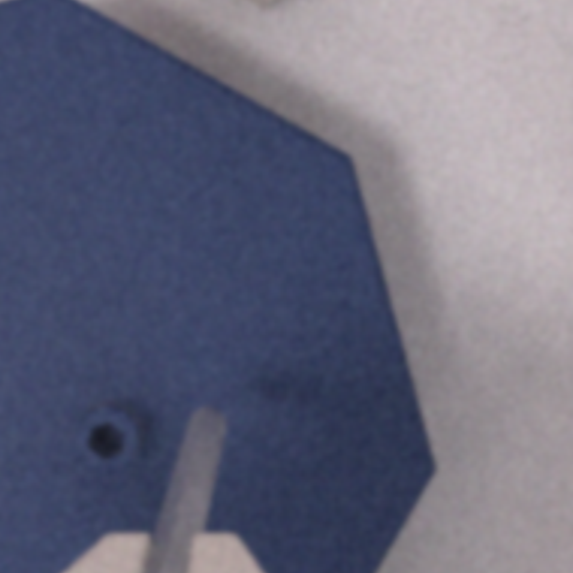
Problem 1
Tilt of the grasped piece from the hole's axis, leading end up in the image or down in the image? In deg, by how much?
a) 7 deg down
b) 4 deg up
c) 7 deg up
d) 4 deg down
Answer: c
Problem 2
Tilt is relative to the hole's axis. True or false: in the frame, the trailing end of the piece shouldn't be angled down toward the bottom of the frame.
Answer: True
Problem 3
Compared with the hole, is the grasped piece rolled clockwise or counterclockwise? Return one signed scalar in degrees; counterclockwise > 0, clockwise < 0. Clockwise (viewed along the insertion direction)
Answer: 10
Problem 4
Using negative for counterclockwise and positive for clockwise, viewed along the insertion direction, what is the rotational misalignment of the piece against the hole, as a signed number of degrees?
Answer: -10°
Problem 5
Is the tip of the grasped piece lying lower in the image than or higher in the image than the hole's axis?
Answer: Higher
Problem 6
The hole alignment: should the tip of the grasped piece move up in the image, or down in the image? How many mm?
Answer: Down, 4.8 mm
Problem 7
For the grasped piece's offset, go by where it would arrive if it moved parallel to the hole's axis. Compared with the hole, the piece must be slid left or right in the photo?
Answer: Left
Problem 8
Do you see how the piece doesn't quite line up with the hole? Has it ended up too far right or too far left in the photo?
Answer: It's ended up too far right.
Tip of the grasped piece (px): [208, 421]
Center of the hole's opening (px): [106, 441]
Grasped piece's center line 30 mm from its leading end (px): [182, 522]
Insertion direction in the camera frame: [-0.03, -0.15, 0.99]
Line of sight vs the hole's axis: 15 deg
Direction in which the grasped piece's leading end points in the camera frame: [0.00, -0.28, 0.96]
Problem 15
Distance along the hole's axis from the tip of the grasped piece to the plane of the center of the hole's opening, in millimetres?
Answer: Hard to tell from nearly end-on: about 6 to 23 mm. A side view would help.
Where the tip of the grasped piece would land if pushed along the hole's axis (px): [213, 404]
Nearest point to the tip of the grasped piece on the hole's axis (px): [92, 461]
